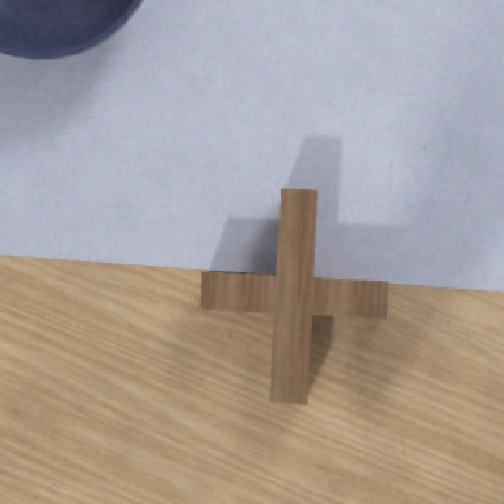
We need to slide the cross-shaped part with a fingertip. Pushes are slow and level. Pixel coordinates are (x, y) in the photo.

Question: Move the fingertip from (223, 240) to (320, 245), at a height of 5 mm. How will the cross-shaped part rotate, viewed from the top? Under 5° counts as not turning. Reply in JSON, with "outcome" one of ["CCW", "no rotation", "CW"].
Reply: {"outcome": "CW"}
